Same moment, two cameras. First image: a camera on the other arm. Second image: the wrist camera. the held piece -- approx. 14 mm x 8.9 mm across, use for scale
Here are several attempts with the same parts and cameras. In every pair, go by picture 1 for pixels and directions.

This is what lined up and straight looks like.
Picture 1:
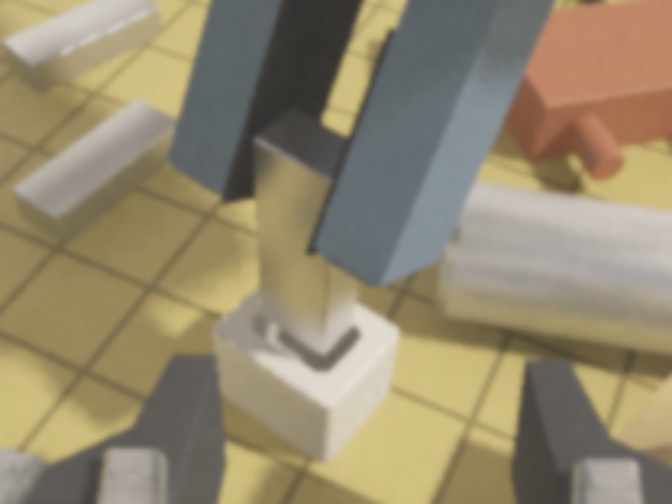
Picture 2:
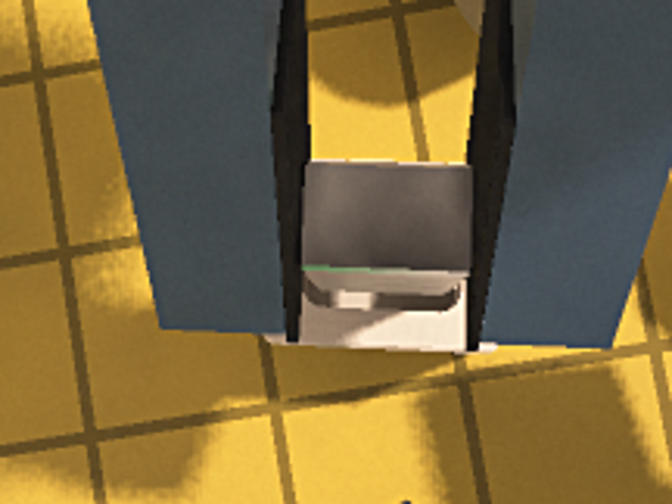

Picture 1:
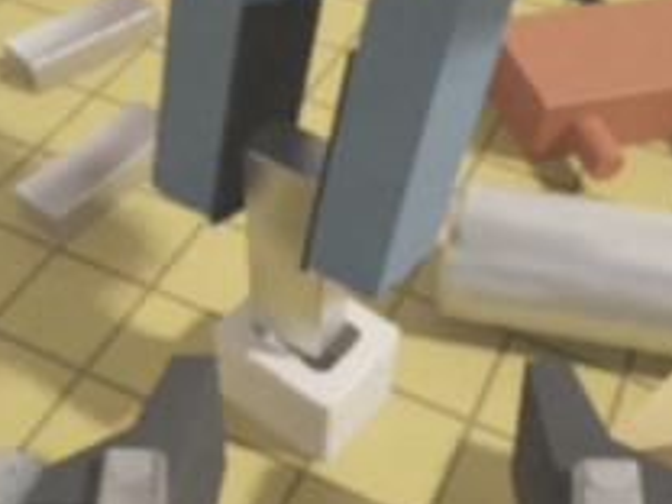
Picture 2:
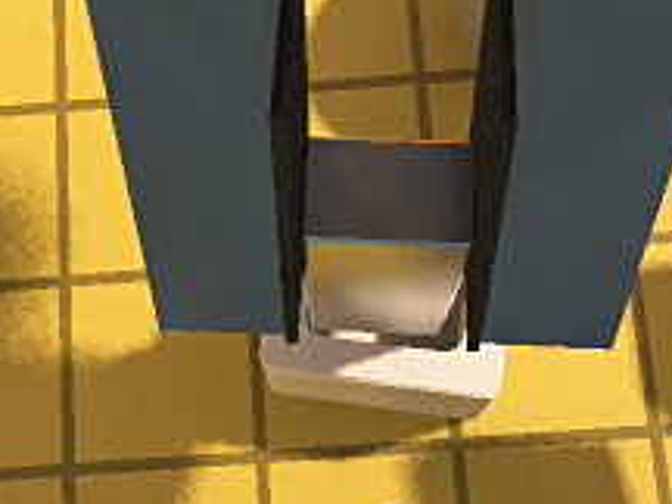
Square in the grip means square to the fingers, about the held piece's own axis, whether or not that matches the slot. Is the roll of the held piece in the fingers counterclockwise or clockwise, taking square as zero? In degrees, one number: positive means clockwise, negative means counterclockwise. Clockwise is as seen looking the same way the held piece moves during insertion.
0

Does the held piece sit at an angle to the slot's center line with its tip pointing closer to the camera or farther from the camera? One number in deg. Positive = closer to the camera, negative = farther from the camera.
0

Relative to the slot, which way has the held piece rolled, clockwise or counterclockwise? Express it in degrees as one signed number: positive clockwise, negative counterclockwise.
-5
